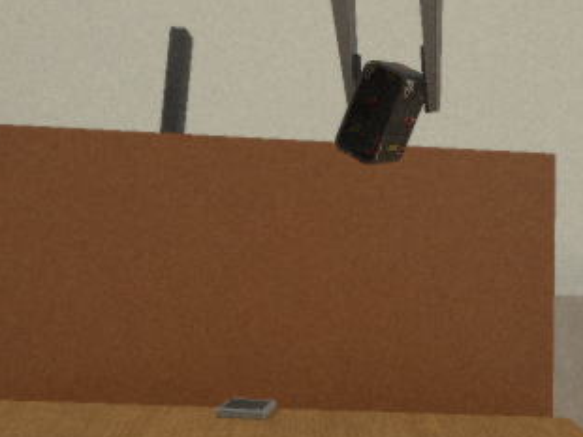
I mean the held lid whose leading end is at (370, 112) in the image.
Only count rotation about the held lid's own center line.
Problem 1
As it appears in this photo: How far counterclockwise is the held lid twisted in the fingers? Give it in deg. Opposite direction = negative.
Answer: -29.0

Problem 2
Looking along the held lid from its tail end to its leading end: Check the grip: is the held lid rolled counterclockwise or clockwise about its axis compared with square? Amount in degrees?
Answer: Counterclockwise, 29.0 degrees

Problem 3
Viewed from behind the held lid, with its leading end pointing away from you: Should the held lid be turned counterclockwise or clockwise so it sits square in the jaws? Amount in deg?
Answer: Clockwise, 29.0 degrees

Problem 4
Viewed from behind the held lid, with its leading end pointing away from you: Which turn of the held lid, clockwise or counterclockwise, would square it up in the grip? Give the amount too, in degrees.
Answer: Clockwise, 29.0 degrees
